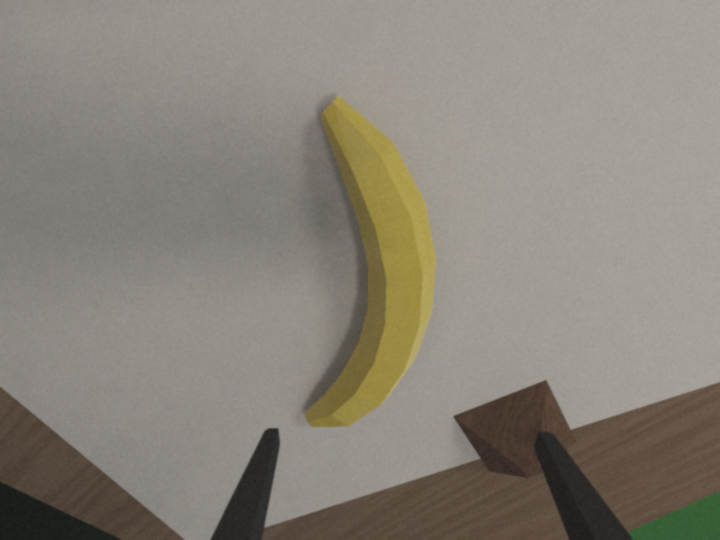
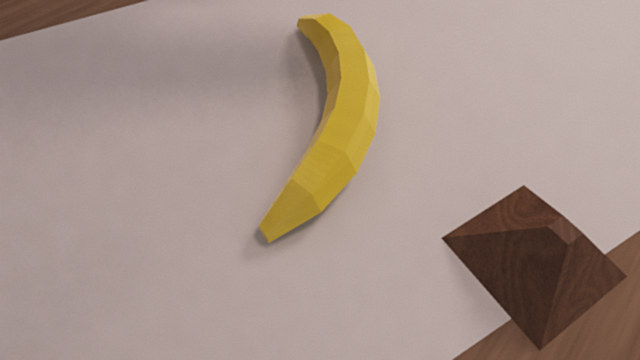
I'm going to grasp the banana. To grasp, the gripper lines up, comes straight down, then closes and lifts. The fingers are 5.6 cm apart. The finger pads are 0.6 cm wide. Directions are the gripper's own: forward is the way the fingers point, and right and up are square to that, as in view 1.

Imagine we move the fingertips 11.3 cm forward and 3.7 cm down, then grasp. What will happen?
It's held firmly, and lifts cleanly.
